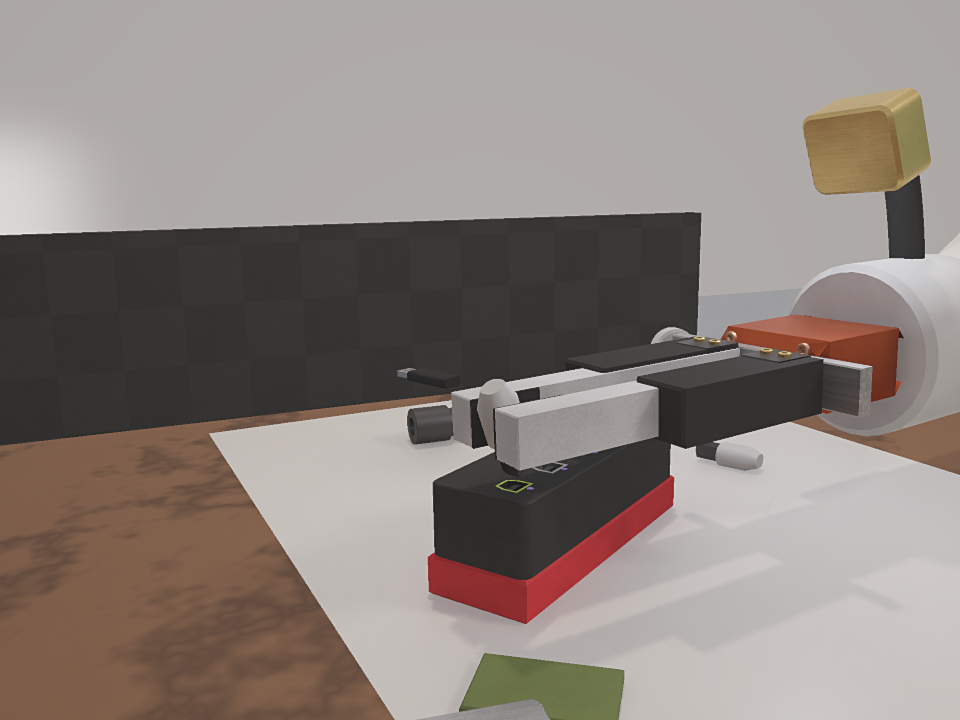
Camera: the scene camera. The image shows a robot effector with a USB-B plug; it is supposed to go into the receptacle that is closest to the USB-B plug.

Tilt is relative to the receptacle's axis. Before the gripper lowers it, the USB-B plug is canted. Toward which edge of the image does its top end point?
Left
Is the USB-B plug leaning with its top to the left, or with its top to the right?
Top to the left
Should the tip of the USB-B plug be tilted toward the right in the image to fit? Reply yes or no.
no
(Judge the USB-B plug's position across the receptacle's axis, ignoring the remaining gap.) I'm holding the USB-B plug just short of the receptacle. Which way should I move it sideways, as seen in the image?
Left.
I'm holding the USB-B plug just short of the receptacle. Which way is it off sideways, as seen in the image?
Right.
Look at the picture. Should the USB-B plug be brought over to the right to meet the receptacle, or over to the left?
left
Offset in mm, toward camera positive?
7 mm
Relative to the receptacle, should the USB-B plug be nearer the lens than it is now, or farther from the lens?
Farther
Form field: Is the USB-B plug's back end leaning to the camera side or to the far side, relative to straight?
The back end leans 19.2° to the camera side.
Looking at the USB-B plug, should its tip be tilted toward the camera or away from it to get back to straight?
toward
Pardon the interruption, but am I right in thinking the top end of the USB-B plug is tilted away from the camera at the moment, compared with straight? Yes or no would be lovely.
No
